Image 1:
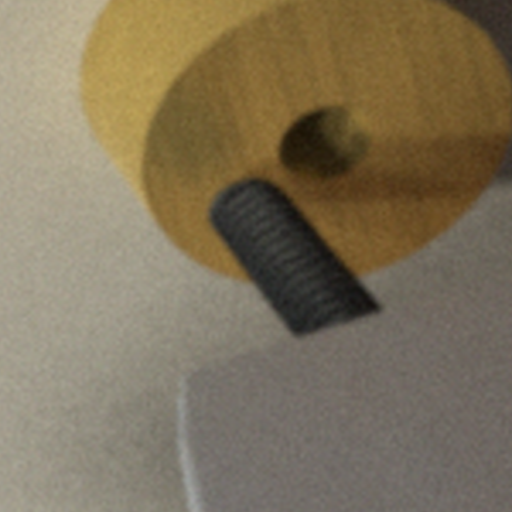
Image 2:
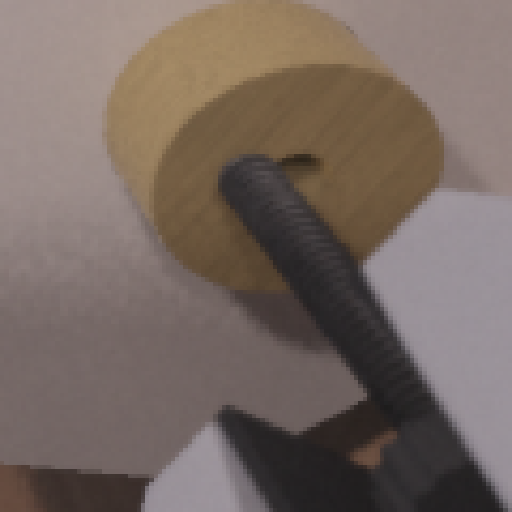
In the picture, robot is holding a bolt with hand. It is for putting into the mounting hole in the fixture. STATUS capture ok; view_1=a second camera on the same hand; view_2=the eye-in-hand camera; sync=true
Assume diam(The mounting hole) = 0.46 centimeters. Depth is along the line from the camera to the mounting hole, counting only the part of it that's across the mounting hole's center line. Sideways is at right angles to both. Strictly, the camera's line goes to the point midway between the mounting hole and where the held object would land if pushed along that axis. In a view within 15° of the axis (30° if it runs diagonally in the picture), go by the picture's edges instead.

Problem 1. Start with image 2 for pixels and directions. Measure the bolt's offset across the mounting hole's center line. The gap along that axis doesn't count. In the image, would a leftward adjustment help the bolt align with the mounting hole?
No
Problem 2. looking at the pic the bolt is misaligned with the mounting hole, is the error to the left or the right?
to the left
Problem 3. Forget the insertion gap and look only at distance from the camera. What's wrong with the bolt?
Too close to the camera.
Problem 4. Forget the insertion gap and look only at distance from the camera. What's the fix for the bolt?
Move it away from the camera.
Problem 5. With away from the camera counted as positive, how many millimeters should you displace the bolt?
4.8 mm
